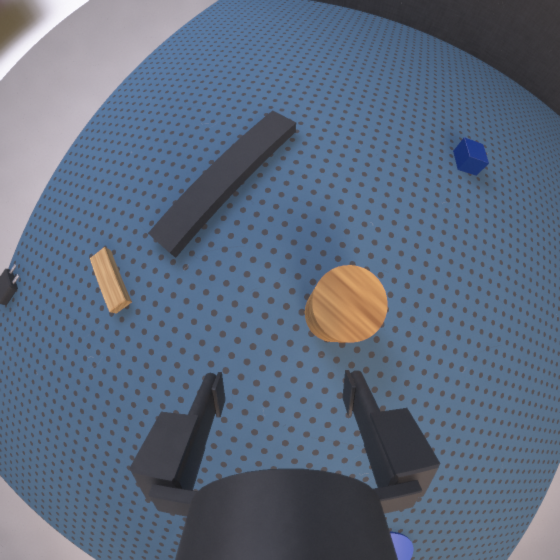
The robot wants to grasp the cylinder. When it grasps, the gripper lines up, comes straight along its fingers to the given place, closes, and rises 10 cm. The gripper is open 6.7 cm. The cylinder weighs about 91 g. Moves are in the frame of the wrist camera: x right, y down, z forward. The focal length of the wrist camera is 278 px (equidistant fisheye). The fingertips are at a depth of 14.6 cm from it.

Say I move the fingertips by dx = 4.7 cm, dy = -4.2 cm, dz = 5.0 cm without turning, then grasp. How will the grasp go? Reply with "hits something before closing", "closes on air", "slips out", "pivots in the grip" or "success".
success

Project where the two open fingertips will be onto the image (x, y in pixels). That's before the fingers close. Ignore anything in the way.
(301, 304) and (390, 301)

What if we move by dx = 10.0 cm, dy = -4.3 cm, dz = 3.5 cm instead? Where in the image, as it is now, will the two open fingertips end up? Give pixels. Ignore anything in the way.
(380, 304) and (458, 300)

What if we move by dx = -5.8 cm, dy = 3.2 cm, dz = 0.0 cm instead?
(140, 423) and (242, 433)

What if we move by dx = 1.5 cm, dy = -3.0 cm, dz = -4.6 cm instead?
(235, 358) and (407, 350)

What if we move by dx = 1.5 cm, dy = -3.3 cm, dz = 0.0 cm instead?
(249, 329) and (372, 326)

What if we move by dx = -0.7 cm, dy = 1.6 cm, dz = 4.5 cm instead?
(226, 383) and (319, 382)

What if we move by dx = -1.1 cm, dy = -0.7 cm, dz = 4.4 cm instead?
(219, 354) and (314, 353)

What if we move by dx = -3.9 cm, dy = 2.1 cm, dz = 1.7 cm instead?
(173, 402) and (274, 406)

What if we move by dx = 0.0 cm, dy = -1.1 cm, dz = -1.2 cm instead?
(218, 375) and (349, 373)
